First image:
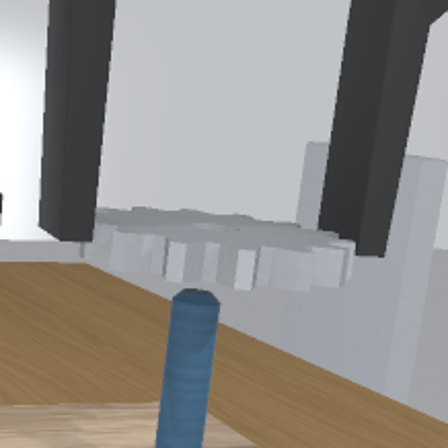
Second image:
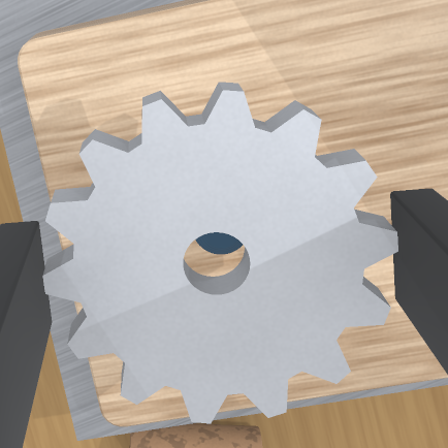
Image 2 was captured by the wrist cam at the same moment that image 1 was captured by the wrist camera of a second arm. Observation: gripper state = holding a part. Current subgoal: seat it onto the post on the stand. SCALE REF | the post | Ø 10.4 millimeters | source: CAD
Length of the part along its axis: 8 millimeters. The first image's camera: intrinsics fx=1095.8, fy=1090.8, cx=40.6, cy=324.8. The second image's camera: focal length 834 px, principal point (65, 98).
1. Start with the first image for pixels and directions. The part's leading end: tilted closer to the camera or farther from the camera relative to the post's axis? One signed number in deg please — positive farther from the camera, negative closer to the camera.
0
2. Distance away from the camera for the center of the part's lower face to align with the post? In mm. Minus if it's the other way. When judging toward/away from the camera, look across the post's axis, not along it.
-1.0
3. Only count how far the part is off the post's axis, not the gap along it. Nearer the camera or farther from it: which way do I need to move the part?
Nearer the camera.
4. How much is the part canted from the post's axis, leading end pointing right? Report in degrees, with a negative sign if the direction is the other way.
0
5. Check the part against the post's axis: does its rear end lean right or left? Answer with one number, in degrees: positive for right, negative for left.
0
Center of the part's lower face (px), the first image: (210, 262)
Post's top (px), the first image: (197, 291)
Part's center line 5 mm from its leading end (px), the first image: (213, 239)
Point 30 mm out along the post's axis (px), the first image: (214, 151)
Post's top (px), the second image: (221, 231)
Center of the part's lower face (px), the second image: (212, 246)
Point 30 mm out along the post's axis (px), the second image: (240, 304)
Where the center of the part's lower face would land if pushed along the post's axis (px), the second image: (209, 233)
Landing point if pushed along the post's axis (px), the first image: (206, 291)
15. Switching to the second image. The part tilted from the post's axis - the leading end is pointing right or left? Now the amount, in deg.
0°
